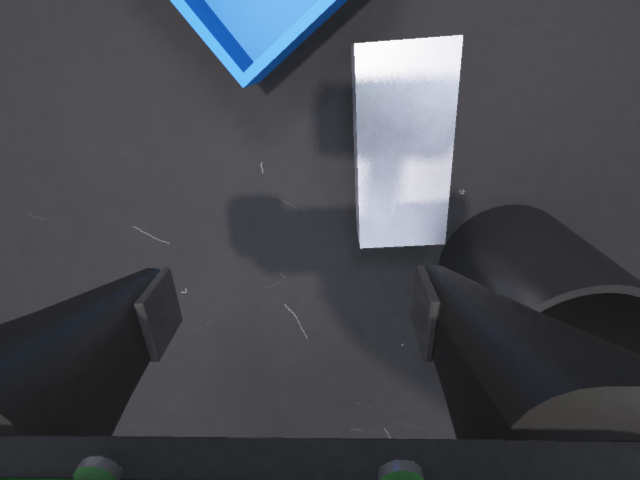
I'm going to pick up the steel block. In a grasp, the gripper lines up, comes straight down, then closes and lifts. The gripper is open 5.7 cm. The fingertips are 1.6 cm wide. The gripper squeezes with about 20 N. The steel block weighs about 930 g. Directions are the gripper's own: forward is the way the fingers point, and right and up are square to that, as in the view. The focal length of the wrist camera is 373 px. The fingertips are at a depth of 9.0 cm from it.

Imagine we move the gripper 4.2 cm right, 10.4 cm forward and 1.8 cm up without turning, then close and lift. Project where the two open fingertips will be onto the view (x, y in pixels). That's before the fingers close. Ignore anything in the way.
(340, 133) and (464, 130)

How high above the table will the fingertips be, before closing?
1.9 cm

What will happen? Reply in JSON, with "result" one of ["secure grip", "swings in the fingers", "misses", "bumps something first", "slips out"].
{"result": "secure grip"}

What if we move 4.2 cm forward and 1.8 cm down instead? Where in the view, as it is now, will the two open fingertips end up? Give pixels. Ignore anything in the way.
(229, 269) and (386, 268)

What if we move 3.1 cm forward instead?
(213, 238) and (393, 236)

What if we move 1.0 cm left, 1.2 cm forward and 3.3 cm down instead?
(181, 359) and (364, 359)

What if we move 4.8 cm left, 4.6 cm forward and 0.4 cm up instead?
(90, 210) and (249, 207)

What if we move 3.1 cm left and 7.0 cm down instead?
(126, 470) and (298, 473)

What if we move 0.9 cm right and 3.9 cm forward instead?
(247, 226) and (417, 224)
